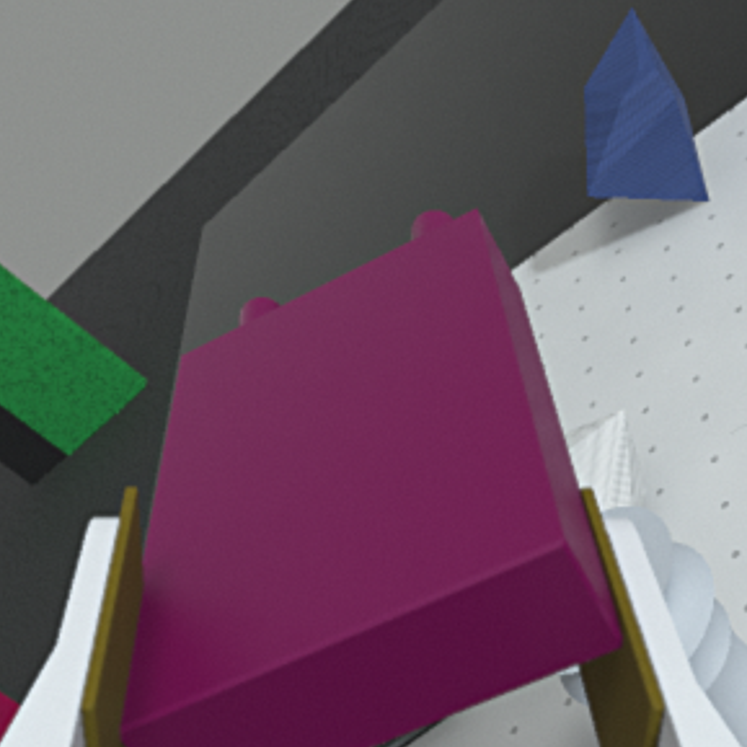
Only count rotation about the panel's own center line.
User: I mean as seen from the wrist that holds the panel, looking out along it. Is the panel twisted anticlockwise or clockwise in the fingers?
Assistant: Anticlockwise

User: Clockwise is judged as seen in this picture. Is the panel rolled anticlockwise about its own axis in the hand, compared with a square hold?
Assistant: Yes
